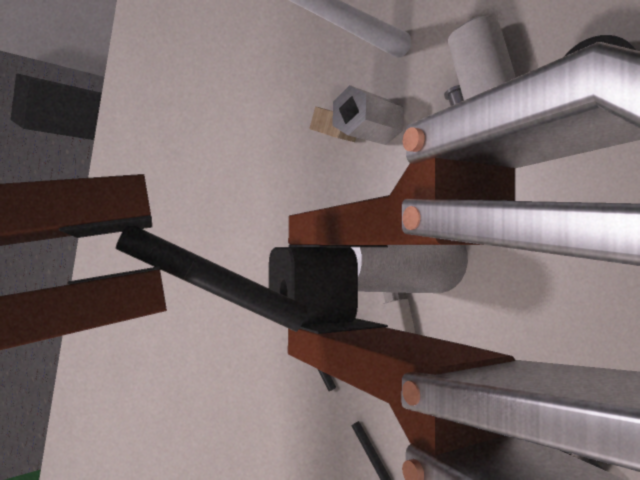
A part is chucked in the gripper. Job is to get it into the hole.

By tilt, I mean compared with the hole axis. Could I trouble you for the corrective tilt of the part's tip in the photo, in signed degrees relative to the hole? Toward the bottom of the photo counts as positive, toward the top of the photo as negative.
-26.7°
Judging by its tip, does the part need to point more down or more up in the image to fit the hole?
up
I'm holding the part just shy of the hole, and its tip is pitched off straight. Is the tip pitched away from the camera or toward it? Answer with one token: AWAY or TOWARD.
TOWARD
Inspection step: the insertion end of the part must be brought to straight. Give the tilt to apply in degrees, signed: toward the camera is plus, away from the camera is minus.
-8.3°
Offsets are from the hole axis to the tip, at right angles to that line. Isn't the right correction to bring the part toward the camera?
No
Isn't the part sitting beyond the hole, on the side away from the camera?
No
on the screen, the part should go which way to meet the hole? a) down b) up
b
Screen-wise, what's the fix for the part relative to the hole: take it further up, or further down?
Take it further up on the screen.
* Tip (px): x=301, y=319
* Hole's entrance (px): x=283, y=293
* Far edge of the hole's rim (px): x=279, y=293
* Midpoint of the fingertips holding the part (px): x=155, y=244
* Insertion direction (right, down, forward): [0.93, 0.01, 0.36]
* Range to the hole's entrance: 14.6 cm
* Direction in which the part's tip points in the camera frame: [0.89, 0.44, 0.14]
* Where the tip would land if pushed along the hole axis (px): x=314, y=318
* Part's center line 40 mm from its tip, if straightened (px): x=118, y=328
